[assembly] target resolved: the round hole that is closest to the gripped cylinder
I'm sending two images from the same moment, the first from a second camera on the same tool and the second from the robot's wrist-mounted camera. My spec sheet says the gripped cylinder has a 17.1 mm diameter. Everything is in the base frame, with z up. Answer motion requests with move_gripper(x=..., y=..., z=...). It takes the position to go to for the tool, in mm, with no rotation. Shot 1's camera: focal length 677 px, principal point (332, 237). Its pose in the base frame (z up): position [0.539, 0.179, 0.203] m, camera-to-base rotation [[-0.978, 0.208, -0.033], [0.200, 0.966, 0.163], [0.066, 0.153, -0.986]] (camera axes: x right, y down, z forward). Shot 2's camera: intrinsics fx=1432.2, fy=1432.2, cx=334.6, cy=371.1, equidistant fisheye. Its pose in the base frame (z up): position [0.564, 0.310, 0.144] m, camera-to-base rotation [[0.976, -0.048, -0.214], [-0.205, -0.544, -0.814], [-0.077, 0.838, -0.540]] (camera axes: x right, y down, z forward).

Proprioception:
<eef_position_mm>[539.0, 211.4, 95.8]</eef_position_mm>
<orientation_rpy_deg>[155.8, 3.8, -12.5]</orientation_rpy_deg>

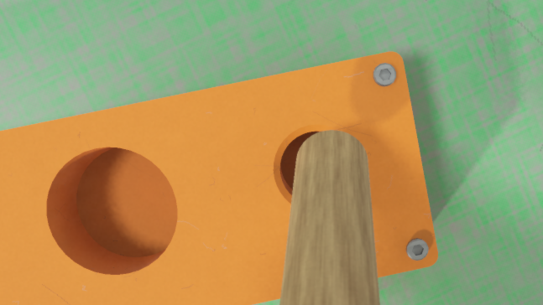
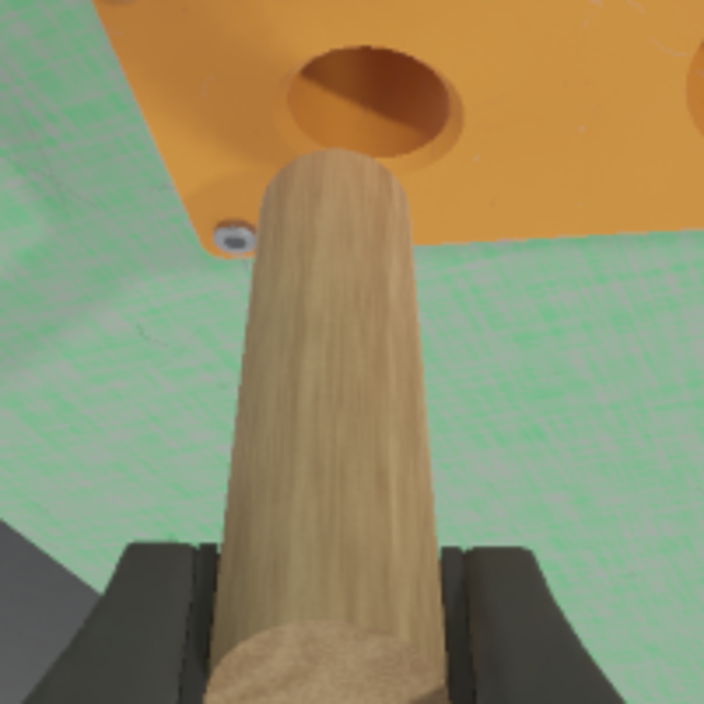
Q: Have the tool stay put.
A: move_gripper(x=539.0, y=211.4, z=95.8)
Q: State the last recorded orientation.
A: [155.8, 3.8, -12.5]
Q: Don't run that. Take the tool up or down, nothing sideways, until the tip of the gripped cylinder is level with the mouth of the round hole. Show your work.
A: Now at [539.0, 211.4, 95.8]
Move by [0.0, 0.0, -14.3]
x: 539.0 + 0.0 = 539.0
y: 211.4 + 0.0 = 211.4
z: 95.8 - 14.3 = 81.5
=> move_gripper(x=539.0, y=211.4, z=81.5)
